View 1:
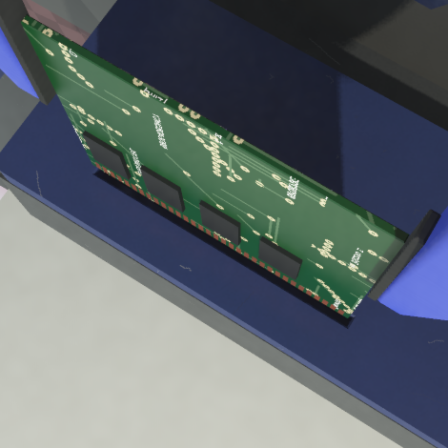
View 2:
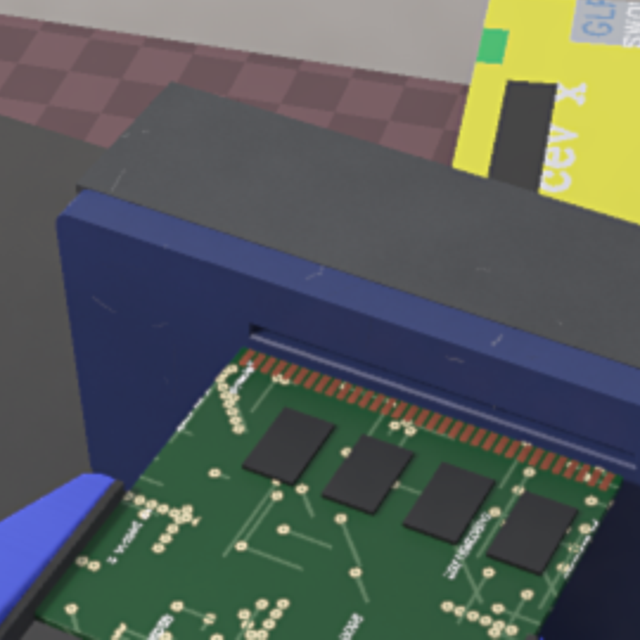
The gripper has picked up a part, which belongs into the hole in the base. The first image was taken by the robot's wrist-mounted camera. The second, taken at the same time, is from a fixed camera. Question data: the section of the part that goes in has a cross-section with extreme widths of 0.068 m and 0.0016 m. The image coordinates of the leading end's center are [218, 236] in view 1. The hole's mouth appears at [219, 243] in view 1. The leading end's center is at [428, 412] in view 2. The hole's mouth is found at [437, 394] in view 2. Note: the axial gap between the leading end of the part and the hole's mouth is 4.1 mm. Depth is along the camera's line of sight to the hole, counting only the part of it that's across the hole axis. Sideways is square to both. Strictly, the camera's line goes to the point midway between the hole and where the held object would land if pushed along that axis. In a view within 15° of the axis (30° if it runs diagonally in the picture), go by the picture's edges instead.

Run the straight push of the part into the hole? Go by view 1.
Yes. It's lined up and straight, so slide it straight in.

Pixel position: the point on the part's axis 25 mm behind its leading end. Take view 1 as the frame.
[214, 200]

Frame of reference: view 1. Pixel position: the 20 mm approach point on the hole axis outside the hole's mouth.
[217, 216]

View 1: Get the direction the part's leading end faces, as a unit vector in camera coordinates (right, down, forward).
[0.01, 0.29, 0.96]

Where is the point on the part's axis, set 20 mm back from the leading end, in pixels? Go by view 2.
[370, 498]

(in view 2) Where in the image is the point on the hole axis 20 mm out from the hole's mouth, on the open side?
[379, 478]

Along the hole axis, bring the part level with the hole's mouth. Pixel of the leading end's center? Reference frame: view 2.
[439, 395]

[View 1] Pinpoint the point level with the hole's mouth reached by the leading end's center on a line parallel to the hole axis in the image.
[218, 241]
